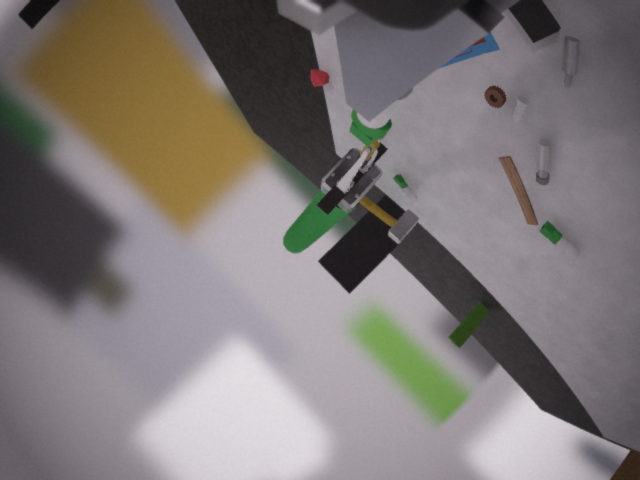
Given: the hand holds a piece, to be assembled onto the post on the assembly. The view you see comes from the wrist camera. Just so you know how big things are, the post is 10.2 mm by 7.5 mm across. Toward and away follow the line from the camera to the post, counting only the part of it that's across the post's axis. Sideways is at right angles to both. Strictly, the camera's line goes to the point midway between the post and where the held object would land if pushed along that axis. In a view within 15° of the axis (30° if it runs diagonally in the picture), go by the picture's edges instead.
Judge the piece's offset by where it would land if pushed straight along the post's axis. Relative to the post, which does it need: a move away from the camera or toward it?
away
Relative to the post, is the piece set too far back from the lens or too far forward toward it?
Too far forward toward the lens, 16 mm.
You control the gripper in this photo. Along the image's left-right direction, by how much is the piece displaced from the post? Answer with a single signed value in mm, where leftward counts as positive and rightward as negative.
+10 mm
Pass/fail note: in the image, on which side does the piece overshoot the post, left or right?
Left
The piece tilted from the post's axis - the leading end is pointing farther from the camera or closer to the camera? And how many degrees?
Farther, 3°
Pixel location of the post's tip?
(373, 142)
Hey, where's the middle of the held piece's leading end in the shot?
(364, 132)
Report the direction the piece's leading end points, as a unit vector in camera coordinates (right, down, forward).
[0.01, -0.04, 1.00]
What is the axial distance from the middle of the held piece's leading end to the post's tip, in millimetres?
43 mm
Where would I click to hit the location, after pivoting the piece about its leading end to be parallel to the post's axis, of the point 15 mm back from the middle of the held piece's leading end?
(368, 123)
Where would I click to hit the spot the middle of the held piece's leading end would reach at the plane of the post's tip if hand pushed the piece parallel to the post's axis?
(355, 151)
